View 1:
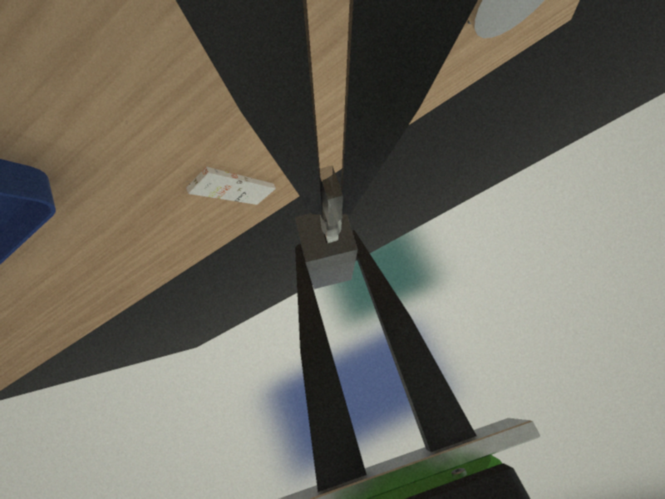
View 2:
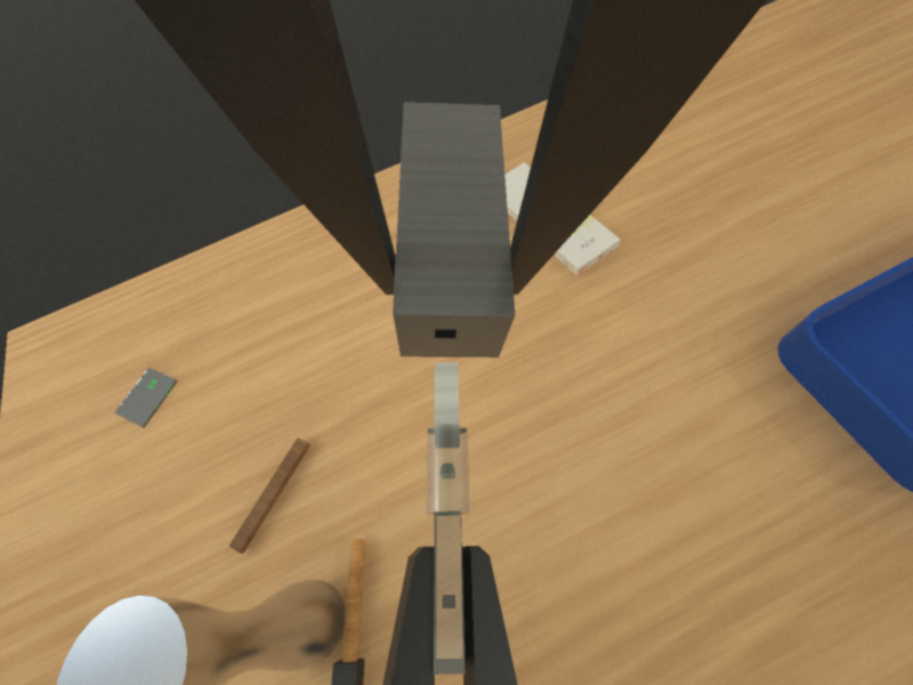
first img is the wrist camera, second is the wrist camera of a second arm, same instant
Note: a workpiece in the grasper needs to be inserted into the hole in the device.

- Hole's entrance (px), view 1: [330, 237]
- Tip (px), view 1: [331, 237]
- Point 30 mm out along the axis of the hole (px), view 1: [328, 210]
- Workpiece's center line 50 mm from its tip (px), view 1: [330, 185]
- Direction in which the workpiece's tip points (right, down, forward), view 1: [0.01, 0.29, 0.96]
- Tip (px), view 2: [446, 366]
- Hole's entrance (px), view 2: [445, 333]
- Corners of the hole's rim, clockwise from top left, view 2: [434, 329], [456, 329], [455, 338], [434, 338]
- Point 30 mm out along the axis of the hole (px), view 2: [445, 468]
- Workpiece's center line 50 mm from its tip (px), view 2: [449, 650]
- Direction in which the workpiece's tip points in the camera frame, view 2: [-0.01, -0.90, 0.44]
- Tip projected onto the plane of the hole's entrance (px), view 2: [446, 327]
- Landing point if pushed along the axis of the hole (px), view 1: [331, 243]

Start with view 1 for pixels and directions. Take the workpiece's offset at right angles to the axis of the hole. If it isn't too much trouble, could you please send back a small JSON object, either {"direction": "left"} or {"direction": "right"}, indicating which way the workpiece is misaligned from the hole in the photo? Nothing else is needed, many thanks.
{"direction": "right"}

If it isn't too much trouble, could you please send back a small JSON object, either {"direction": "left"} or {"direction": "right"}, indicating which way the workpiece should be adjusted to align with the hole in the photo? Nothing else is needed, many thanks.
{"direction": "left"}

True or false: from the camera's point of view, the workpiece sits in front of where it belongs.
True

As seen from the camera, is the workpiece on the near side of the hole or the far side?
near

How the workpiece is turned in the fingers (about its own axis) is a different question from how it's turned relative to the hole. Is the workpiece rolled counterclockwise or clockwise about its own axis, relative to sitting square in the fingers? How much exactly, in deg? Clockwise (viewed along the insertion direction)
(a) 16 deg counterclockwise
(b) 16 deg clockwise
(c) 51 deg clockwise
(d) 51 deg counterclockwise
a

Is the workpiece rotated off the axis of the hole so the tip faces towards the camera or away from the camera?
Away

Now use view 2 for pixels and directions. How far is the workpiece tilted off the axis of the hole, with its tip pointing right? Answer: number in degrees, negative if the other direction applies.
0
